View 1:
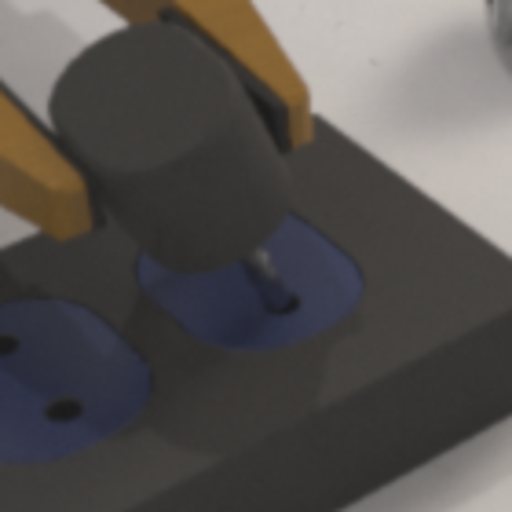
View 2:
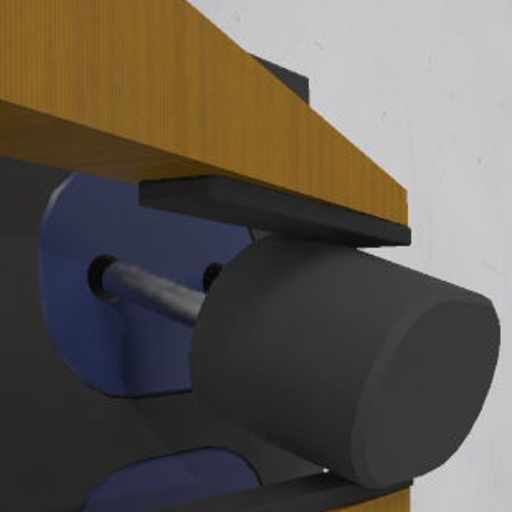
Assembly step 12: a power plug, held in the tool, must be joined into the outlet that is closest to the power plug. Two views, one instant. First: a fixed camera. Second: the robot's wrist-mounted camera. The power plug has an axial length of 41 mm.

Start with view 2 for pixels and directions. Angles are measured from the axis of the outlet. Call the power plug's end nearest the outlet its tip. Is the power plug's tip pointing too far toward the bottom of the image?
No

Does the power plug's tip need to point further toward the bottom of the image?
Yes

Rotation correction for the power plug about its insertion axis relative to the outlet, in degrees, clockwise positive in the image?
-3
